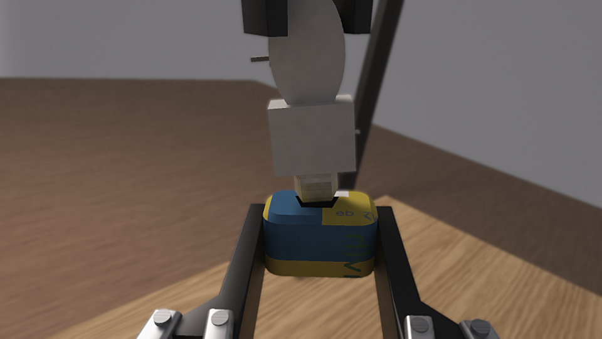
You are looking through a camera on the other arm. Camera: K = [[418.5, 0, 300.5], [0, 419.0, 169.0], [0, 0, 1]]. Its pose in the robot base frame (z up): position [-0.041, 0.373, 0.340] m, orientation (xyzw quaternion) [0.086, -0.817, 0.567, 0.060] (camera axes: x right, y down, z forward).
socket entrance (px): (316, 201)
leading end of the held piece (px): (317, 196)
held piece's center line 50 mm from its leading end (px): (307, 56)
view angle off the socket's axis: 63°
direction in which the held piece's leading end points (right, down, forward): [0.08, 0.92, 0.38]
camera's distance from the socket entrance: 15.3 cm
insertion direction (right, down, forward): [0.00, 0.93, 0.38]
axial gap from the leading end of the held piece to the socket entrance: 1.3 mm
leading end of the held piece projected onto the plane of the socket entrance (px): (316, 199)

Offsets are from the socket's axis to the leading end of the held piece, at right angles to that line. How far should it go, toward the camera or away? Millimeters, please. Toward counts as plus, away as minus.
+1.6 mm

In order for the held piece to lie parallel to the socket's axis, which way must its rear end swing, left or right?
right

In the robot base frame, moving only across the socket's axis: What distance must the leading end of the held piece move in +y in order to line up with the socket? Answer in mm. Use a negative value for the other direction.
+1.6

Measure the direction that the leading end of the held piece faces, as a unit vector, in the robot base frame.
[-0.27, -0.04, -0.96]

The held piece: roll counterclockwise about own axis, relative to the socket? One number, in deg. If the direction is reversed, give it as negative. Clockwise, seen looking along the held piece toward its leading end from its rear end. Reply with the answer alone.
+2

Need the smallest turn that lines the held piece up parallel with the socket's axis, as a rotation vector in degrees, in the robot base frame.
[0, -4, 0]
